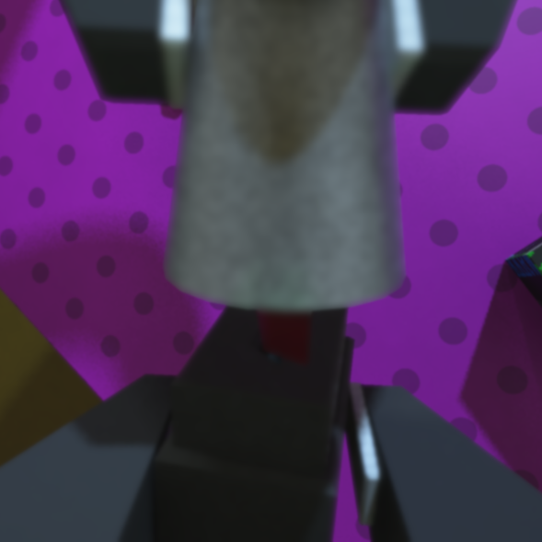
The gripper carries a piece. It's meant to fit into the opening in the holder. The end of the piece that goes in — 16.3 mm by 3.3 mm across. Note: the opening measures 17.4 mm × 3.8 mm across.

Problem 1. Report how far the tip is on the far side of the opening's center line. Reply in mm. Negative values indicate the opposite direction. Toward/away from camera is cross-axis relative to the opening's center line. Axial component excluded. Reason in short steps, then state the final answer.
Tip at (276, 323), opening at (277, 327)
Gap along the axis ≈ 7.7 mm
Pushed straight in, it lands at (272, 393)
Its miss has a component of 65.2 px closer to the camera
Scale that way ≈ 4.48 px/mm
Offset = 65.2 / 4.48 = 14.6 mm
So: -14.6
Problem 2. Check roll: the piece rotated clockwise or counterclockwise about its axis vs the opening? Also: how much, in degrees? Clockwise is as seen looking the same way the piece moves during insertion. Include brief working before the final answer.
Across its tip, its midline runs from (259, 324) to (292, 323)
Matched to the opening, that would run from (260, 321) to (292, 325)
So it's rolled about 18° counterclockwise
So: counterclockwise, 18°
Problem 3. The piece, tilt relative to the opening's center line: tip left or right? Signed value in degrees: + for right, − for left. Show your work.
Tip at (276, 323)
20 mm back along its center line: (283, 103)
If it were straight, that would be at (287, 103)
The difference has a component of 4.4 px left
At about 12.22 px/mm, that's 4.4 / 12.22 = 0.4 mm
Its tail end leans asin(0.4 / 20) = 1° that way, so its tip points right
So: 1
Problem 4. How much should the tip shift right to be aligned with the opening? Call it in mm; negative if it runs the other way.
0.2
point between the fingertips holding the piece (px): (286, 84)
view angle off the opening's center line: 63°
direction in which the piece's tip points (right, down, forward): [-0.01, 0.94, 0.33]
